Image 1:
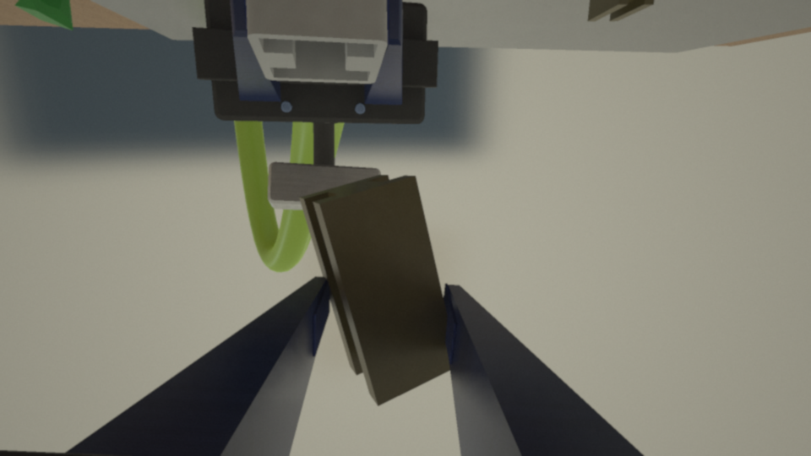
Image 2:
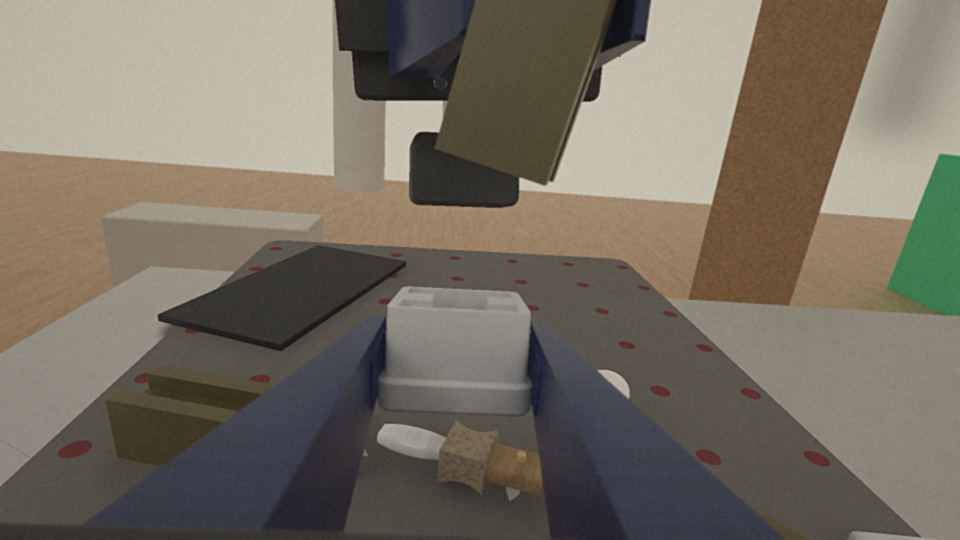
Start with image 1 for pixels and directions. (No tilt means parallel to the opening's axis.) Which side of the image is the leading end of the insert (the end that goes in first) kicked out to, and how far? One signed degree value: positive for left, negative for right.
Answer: 14°
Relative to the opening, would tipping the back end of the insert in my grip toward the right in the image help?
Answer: No
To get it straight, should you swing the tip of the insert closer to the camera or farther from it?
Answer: farther
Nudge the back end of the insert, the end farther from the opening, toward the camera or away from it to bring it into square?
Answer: Toward the camera
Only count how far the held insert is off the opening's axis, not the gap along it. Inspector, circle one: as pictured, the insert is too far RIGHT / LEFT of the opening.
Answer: Right
